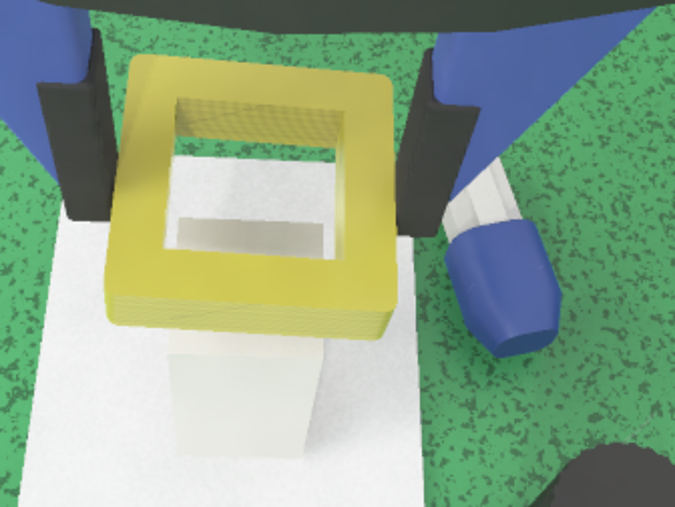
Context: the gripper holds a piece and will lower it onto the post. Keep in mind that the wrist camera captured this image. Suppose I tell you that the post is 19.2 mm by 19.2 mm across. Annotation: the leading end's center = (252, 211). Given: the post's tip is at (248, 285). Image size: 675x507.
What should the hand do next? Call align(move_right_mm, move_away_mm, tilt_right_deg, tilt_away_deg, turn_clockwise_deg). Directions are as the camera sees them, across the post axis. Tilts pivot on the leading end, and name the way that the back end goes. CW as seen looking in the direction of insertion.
align(0.0, -3.9, -3, 0, 0)

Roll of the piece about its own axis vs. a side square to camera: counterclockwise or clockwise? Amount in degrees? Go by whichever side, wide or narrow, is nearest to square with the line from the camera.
counterclockwise, 5°

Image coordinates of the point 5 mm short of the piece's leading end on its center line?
(255, 191)

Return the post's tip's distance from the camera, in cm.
14.4 cm

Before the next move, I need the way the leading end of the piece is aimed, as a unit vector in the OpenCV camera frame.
[-0.13, 0.51, 0.85]

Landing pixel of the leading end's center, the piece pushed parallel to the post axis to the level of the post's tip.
(250, 258)

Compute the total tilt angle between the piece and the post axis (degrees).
3°
